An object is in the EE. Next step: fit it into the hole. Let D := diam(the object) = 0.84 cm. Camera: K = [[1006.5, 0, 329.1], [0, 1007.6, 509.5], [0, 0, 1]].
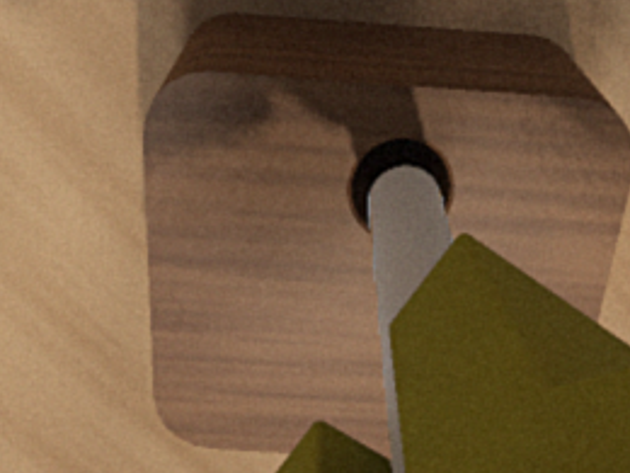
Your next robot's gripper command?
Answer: It's lined up and straight, so guide it straight in.
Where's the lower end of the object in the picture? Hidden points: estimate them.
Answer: (404, 200)
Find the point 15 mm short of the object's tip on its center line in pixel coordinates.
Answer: (412, 248)
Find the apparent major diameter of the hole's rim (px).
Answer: 101
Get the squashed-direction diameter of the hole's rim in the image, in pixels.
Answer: 97
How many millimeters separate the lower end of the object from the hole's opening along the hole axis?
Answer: 5.6 mm
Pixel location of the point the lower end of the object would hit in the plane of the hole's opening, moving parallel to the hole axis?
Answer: (401, 184)
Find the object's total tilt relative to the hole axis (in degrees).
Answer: 0
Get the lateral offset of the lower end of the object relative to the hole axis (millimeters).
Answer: 0.7
